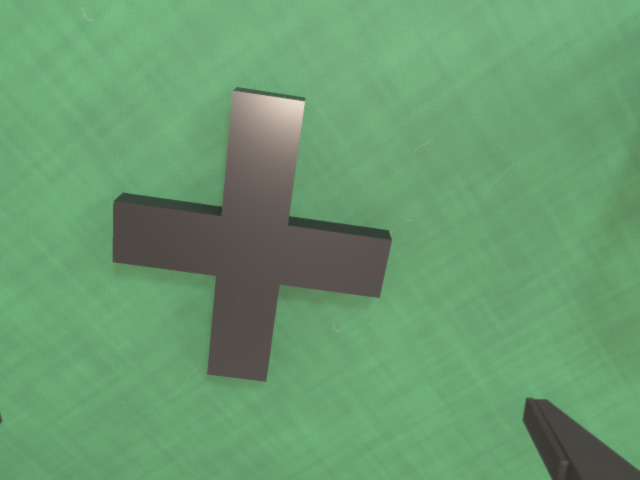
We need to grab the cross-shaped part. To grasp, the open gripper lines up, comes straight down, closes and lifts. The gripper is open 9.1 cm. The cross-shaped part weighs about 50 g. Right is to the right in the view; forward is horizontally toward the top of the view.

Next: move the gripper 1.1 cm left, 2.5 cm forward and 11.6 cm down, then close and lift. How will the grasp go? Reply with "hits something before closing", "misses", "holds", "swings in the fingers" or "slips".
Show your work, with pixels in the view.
Open fingertips: (130, 134) and (390, 134)
Their height above the table: 1.6 cm
Way in: clear.
Between the pads: nothing. They close 0.5 cm short of it.
Answer: misses
